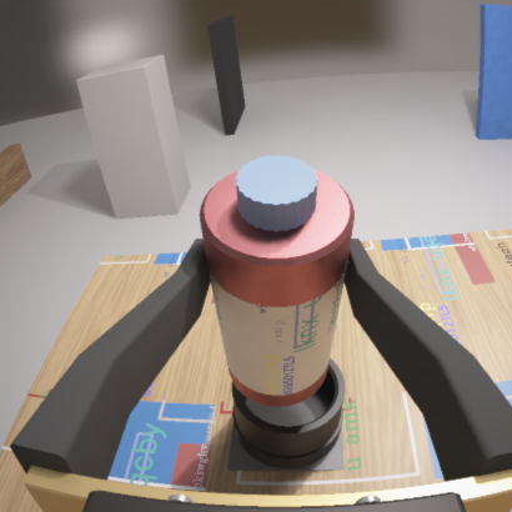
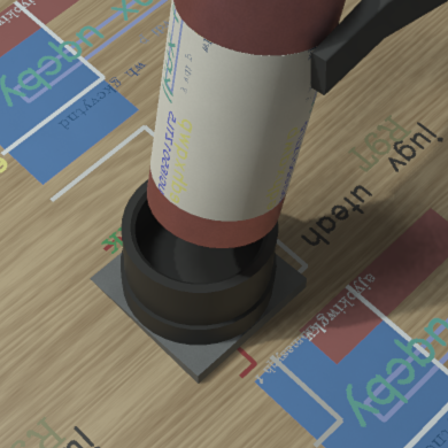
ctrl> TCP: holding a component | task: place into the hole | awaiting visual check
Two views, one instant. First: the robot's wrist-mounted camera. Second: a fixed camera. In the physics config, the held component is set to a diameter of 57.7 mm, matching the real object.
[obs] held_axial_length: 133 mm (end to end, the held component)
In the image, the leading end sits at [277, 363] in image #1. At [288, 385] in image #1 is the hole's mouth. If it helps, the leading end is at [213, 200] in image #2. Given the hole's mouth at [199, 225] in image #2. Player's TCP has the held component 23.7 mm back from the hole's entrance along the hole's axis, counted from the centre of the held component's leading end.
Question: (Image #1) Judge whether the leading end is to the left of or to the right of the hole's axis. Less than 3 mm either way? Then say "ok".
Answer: left
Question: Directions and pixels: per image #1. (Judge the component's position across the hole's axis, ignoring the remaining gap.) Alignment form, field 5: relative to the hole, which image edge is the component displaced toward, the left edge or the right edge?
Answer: Left edge
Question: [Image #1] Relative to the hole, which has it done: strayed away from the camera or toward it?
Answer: toward
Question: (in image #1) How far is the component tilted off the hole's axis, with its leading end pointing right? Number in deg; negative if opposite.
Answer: -0.3
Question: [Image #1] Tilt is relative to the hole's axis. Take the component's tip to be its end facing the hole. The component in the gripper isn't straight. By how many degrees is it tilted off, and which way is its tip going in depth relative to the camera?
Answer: 10.5°, tip away from the camera
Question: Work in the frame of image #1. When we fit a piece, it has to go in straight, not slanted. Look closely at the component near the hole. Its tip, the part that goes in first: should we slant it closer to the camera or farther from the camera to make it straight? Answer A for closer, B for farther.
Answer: A
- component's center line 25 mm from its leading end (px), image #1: [277, 341]
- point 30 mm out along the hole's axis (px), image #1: [289, 355]
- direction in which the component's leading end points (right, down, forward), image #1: [0.00, 0.75, 0.66]
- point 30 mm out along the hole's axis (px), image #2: [200, 184]
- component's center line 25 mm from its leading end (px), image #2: [222, 157]
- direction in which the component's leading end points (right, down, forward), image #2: [-0.06, 0.57, 0.82]
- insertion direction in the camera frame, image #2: [0.07, 0.46, 0.88]
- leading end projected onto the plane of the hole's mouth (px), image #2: [211, 231]
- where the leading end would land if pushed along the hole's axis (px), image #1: [278, 386]
